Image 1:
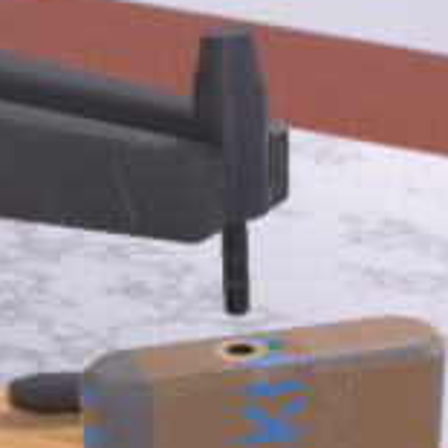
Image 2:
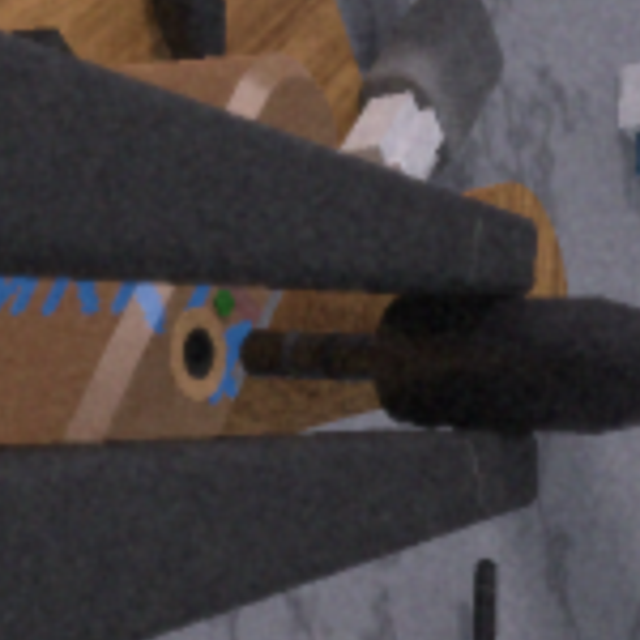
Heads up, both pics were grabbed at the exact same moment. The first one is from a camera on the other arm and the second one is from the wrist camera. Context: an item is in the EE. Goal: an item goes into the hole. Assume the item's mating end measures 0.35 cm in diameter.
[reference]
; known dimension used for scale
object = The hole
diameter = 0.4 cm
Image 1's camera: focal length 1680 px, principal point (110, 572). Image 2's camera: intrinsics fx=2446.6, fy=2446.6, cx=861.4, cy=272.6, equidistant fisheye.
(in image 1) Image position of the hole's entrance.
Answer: (240, 350)
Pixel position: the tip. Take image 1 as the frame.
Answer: (237, 313)
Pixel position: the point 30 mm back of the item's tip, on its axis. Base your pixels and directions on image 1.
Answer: (228, 84)
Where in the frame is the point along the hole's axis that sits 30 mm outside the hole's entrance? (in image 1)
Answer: (239, 125)
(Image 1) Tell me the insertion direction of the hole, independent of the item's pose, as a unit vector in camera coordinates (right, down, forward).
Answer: [0.05, 0.86, 0.50]
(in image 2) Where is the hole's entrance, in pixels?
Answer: (198, 353)
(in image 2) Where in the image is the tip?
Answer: (248, 352)
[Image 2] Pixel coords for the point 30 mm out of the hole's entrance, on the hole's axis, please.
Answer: (548, 352)
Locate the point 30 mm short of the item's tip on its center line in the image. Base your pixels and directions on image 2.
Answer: (608, 366)
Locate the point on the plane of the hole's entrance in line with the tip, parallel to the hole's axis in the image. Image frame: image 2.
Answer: (194, 352)
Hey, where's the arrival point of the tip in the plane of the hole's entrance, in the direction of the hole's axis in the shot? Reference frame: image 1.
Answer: (237, 349)
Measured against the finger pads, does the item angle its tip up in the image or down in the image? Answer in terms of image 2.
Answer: up
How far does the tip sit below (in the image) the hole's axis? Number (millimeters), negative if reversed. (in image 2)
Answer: 0
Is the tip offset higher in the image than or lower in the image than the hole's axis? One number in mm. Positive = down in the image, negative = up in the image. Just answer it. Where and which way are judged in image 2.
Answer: 0
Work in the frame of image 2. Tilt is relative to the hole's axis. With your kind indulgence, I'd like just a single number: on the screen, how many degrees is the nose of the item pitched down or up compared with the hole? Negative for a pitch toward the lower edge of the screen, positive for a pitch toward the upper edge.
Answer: +2°
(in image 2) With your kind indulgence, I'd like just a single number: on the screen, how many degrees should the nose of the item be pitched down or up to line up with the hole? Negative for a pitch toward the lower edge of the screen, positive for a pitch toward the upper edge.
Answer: -2°
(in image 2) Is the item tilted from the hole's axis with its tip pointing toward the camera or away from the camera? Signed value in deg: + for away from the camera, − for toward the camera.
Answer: +1
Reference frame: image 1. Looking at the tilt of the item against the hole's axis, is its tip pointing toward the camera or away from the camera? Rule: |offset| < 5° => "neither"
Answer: neither
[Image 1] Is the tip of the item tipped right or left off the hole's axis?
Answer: right
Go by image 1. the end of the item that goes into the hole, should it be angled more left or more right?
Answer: left
